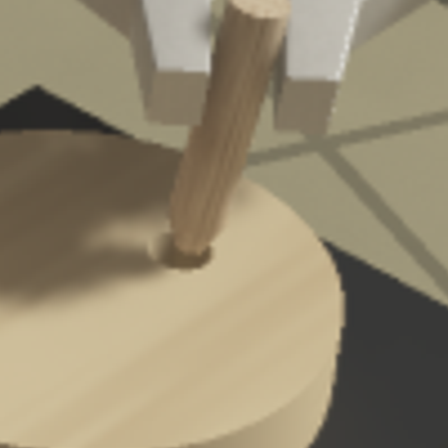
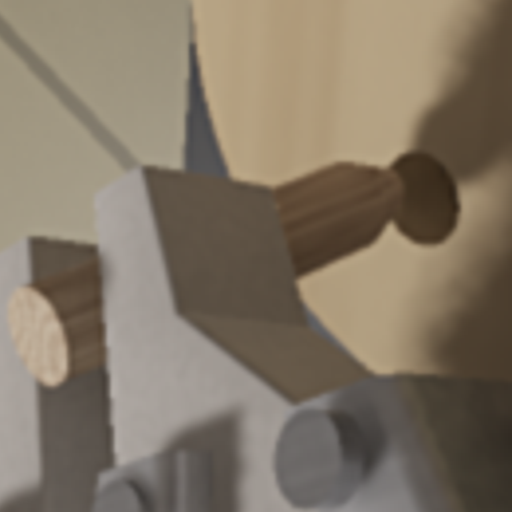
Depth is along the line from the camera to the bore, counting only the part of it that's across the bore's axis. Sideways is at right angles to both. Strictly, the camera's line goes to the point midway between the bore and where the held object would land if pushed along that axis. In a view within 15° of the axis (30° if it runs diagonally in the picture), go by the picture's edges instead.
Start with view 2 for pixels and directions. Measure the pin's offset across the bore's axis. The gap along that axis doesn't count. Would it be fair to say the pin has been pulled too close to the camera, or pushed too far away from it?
pushed
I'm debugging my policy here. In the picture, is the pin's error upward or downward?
Upward
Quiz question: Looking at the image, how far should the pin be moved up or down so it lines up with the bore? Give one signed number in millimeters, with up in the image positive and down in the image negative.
-1.5 mm
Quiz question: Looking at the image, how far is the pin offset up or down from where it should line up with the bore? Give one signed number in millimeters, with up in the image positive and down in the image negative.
+1.5 mm
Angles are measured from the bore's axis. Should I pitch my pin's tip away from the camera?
Yes.
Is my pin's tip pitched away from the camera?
No.
